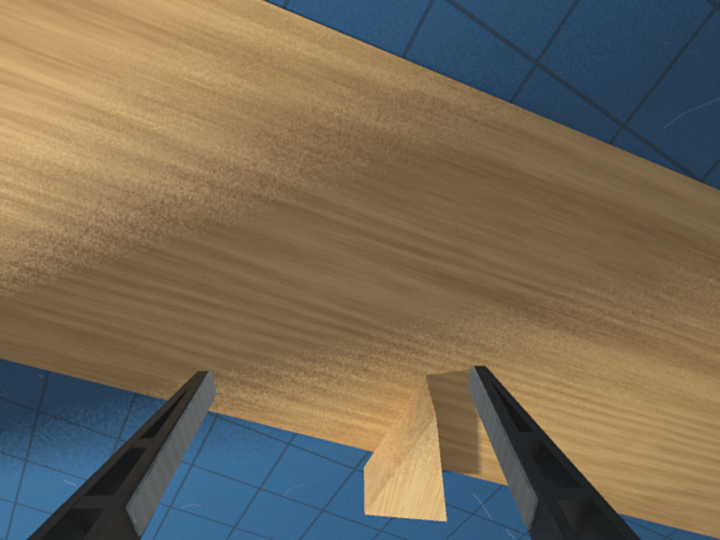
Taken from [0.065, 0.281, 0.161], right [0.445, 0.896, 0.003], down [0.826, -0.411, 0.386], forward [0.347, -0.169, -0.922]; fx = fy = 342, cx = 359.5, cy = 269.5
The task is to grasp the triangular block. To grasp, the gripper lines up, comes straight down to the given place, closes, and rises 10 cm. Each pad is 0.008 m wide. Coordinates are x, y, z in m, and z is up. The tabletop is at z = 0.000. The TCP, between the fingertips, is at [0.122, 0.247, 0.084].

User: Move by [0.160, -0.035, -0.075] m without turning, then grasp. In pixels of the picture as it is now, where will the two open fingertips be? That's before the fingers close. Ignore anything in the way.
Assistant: [357, 494] and [465, 493]

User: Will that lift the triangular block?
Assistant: No
